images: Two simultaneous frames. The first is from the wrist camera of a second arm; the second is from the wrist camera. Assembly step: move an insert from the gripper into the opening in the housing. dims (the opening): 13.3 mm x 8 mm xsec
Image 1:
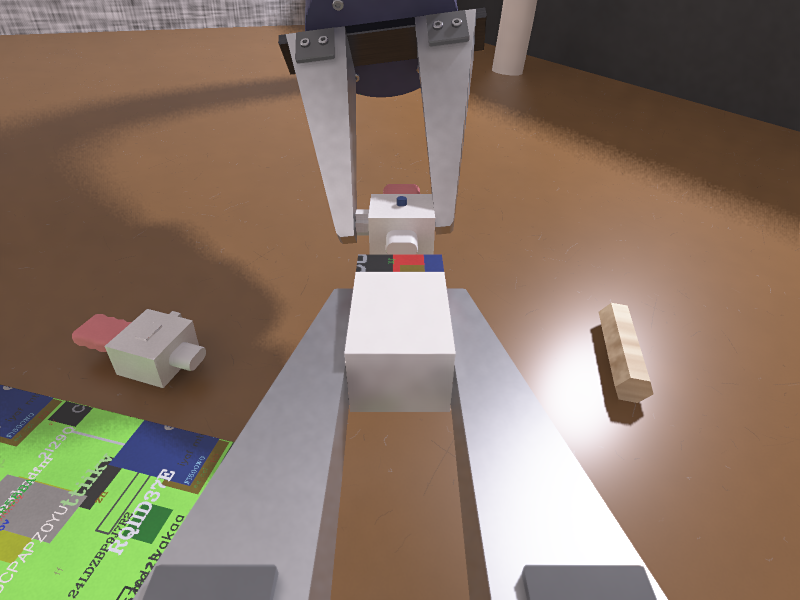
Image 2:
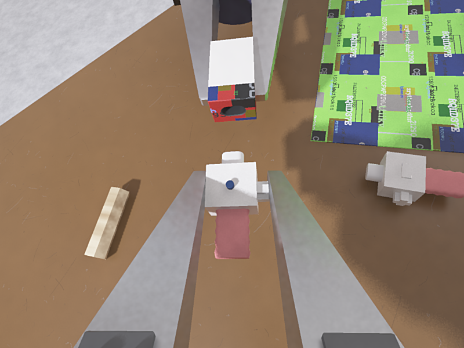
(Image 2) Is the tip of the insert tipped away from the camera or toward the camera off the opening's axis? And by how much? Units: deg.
0°
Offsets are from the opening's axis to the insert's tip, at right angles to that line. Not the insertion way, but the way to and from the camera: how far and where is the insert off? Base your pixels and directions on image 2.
3.5 mm too far from the camera
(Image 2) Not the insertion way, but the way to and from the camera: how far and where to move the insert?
3.5 mm closer to the camera
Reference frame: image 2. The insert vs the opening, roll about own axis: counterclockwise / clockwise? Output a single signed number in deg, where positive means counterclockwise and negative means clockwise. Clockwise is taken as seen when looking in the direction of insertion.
0
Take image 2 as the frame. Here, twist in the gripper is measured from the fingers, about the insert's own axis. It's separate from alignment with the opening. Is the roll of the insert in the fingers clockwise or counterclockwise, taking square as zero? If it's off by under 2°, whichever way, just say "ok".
counterclockwise
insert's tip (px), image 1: (401, 249)
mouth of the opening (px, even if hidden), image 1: (399, 281)
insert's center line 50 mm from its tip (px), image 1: (401, 193)
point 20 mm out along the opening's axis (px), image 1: (399, 248)
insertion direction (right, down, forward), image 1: [0.00, 0.59, -0.81]
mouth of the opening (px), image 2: (233, 111)
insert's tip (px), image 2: (232, 154)
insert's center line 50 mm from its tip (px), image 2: (232, 250)
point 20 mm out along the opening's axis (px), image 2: (233, 142)
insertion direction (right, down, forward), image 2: [0.00, -0.92, 0.39]
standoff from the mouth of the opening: 25.3 mm
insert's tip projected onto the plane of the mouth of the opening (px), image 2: (233, 114)
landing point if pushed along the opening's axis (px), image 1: (401, 290)
